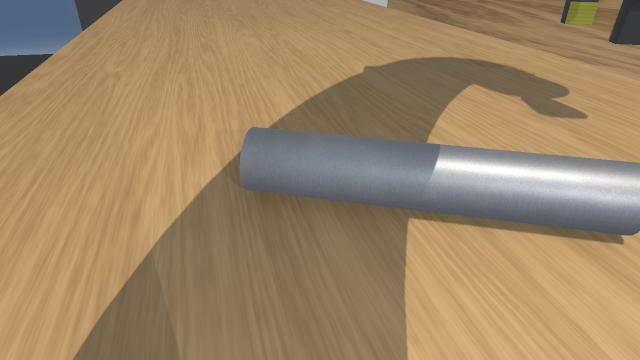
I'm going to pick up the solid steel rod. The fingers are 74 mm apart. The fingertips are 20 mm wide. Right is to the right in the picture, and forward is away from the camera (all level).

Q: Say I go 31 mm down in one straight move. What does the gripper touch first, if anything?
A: Nothing
